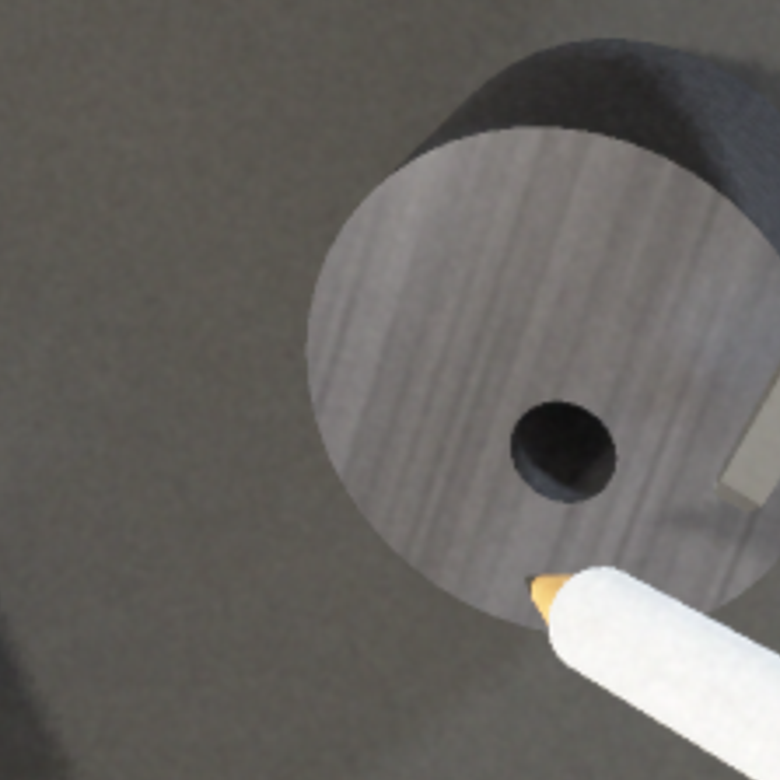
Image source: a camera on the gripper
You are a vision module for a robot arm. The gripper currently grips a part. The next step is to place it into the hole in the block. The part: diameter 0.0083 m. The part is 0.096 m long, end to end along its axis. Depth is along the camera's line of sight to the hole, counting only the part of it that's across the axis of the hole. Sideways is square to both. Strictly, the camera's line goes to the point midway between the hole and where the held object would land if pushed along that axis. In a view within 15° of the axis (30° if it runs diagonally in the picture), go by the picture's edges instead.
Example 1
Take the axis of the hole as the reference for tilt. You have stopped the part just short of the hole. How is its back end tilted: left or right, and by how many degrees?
Right, 29°

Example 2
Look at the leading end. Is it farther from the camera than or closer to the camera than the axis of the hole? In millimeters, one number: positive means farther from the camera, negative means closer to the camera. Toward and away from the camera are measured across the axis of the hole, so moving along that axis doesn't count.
3.0

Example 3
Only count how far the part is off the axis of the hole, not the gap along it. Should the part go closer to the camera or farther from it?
Closer

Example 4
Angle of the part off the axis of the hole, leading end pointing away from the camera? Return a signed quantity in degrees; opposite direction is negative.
21

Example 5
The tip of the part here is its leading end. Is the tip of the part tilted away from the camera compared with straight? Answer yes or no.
yes

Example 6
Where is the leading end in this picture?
(528, 580)

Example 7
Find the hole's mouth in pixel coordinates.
(563, 452)

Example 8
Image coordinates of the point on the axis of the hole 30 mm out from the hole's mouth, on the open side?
(504, 576)

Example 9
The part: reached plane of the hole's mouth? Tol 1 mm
no

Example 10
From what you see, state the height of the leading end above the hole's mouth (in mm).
21.7

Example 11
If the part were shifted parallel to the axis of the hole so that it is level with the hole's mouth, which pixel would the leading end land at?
(568, 491)

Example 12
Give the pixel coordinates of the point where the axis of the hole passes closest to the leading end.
(522, 538)

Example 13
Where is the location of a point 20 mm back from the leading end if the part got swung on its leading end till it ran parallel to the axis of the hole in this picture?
(483, 680)
